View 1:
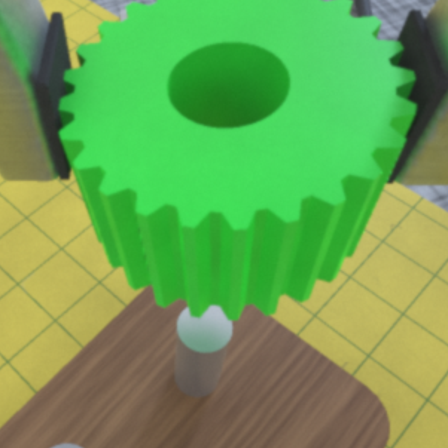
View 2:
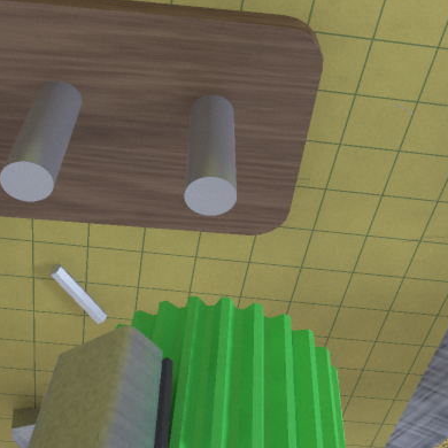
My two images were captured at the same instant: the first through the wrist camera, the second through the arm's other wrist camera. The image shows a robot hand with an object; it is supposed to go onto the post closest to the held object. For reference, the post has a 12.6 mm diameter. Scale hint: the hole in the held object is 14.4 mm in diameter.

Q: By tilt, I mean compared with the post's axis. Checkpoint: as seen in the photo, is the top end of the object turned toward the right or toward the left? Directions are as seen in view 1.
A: left
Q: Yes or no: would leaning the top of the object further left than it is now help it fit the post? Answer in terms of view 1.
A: no
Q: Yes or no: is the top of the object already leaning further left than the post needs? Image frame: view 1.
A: yes
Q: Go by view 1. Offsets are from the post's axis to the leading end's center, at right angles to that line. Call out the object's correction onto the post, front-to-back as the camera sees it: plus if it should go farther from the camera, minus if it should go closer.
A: -2 mm
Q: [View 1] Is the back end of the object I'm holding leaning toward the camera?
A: Yes.
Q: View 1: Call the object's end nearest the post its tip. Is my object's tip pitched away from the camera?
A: Yes.
